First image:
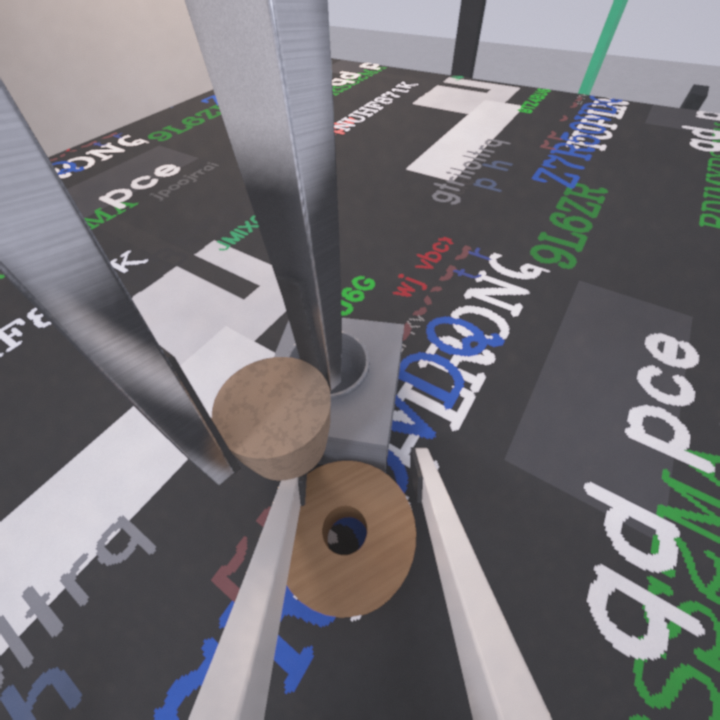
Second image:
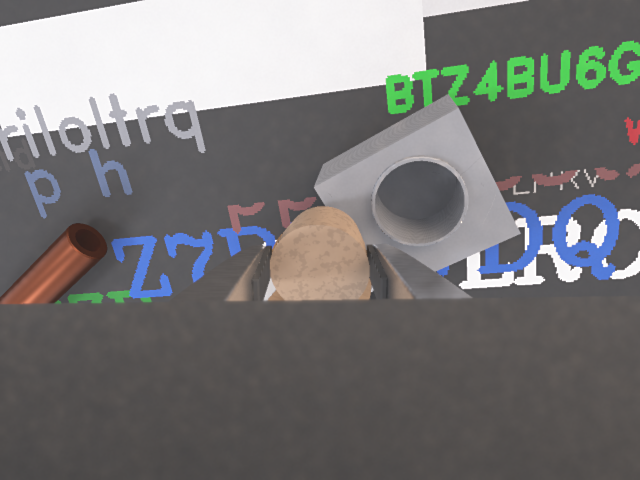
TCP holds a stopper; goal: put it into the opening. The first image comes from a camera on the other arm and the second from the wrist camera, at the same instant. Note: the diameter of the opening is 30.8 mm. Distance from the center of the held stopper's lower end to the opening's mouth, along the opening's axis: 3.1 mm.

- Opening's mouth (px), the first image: [327, 360]
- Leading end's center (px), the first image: [286, 440]
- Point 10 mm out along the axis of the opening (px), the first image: [324, 344]
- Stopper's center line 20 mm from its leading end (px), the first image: [274, 408]
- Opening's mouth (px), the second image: [419, 203]
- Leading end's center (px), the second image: [324, 240]
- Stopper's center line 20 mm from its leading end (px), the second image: [320, 265]
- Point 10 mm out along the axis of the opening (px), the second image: [421, 214]
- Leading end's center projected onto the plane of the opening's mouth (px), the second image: [325, 236]
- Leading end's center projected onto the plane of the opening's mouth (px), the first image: [288, 443]
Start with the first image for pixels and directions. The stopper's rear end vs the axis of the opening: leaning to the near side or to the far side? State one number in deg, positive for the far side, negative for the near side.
+1.2
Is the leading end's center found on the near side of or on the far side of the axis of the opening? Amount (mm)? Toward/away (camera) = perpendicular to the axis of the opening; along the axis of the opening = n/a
Near side, 28.6 mm
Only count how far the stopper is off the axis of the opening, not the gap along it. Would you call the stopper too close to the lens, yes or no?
Yes
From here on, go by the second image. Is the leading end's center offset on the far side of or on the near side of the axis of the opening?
Far side
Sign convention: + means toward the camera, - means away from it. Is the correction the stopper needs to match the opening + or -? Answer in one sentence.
The correction is +.
